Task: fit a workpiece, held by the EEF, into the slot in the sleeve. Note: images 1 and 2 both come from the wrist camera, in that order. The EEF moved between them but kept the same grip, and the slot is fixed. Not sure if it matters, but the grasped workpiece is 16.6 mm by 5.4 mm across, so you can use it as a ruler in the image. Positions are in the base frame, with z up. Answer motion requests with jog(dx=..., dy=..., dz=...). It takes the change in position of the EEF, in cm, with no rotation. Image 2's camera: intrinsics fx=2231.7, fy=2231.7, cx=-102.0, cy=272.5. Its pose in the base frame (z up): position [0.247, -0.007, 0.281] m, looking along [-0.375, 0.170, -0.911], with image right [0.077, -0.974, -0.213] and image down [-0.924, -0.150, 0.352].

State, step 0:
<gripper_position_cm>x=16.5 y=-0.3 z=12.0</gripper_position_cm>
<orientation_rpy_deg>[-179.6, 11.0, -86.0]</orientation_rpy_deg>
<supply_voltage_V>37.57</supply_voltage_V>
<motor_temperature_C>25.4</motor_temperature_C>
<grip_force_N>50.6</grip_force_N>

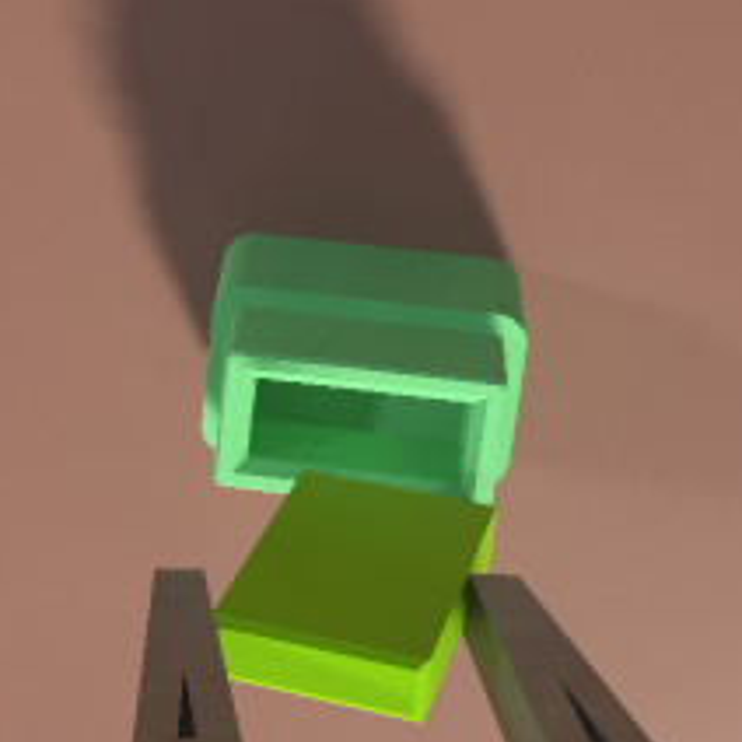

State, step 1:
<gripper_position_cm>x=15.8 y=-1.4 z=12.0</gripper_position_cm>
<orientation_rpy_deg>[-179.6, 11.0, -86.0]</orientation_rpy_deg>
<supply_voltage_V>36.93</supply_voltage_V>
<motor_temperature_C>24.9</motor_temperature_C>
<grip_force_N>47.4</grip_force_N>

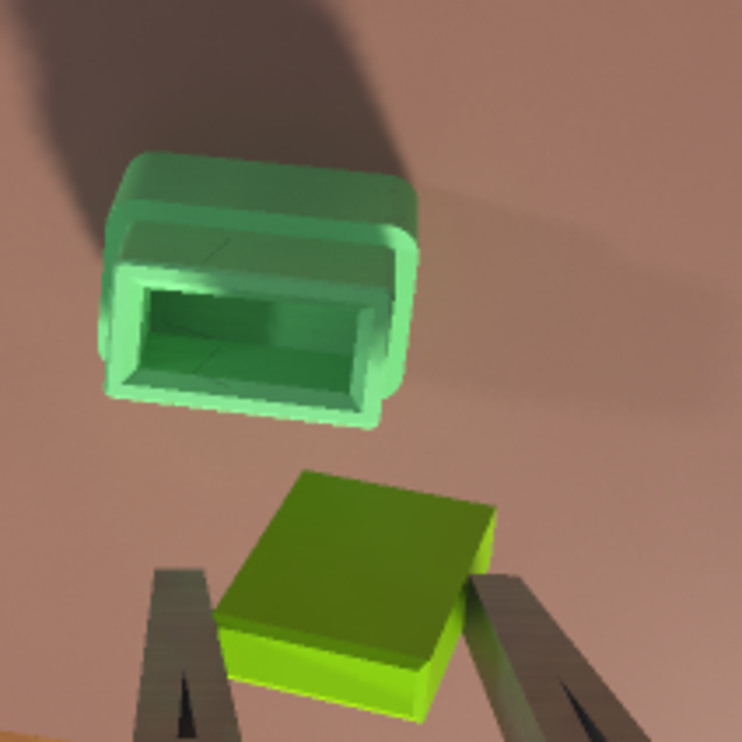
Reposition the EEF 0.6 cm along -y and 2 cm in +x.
jog(dx=2.0, dy=-0.6, dz=0.0)
